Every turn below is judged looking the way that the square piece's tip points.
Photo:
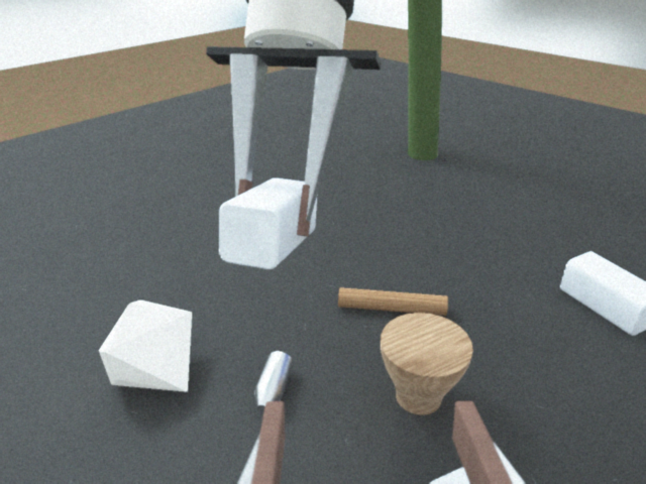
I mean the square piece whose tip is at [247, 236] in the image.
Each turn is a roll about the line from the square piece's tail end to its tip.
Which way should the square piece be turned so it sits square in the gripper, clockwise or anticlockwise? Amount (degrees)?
2.0° clockwise
